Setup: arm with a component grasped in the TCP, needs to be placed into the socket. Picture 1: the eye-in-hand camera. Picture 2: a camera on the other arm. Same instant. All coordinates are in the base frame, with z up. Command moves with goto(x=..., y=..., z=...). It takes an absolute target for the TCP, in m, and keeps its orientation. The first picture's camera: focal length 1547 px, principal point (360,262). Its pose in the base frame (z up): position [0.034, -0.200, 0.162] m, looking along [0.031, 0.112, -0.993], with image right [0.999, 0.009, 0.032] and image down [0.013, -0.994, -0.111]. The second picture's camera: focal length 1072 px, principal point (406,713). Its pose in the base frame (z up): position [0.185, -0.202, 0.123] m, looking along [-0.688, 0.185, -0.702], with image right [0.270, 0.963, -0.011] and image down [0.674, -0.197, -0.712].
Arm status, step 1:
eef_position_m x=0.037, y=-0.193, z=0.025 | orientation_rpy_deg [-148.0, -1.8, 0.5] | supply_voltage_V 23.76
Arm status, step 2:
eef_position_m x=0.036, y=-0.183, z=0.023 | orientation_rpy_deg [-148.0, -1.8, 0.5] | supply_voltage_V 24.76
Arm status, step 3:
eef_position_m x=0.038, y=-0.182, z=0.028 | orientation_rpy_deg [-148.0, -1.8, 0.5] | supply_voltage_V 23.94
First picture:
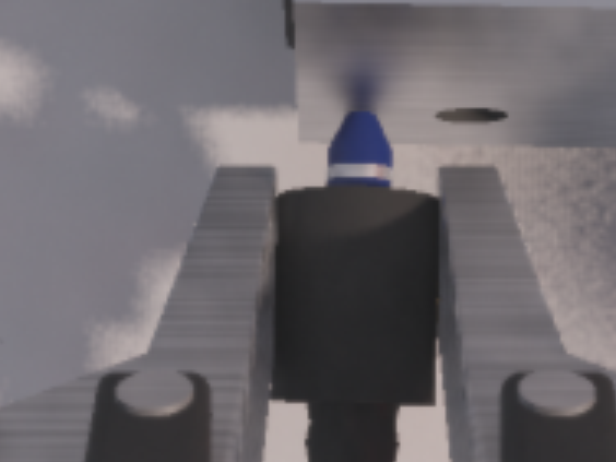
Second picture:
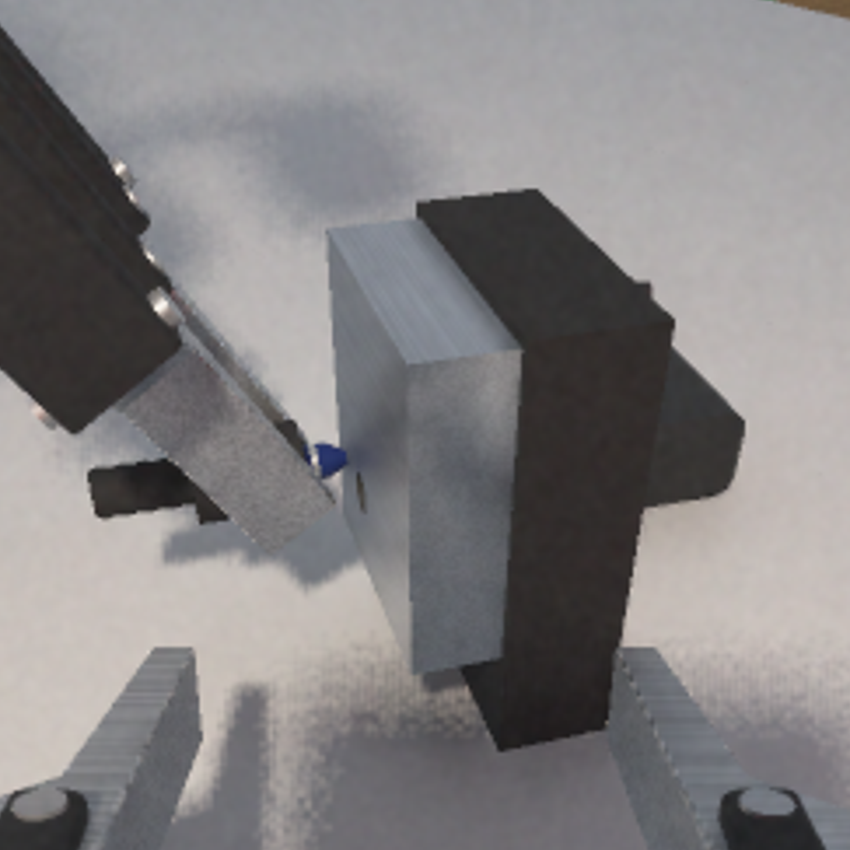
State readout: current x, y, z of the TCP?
x=0.038, y=-0.182, z=0.028
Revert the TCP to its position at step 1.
goto(x=0.037, y=-0.193, z=0.025)
